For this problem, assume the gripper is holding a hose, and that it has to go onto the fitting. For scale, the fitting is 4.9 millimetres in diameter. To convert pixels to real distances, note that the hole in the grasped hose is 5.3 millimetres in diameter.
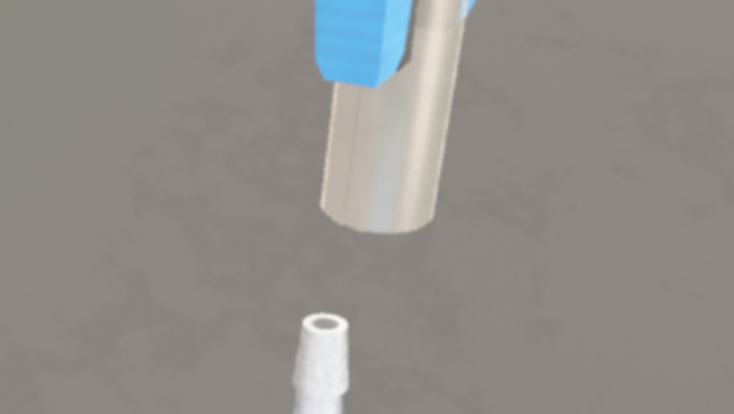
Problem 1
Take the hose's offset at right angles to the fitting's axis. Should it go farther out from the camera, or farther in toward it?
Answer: Farther out from the camera, 0.8 mm.
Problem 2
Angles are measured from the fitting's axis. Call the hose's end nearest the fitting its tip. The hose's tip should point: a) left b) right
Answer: b
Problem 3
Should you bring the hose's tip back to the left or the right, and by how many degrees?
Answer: The right, 2°
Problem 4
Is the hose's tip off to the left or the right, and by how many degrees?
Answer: The left, 2°
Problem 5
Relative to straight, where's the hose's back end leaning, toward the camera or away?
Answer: It's leaning toward the camera.
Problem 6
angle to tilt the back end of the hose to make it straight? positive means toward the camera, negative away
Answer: -3°
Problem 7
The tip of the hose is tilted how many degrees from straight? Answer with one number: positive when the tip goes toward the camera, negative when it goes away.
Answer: -3°
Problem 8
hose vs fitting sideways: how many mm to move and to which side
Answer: 3.4 mm, left
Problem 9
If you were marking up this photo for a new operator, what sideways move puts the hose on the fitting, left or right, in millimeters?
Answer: Left, 3.4 mm
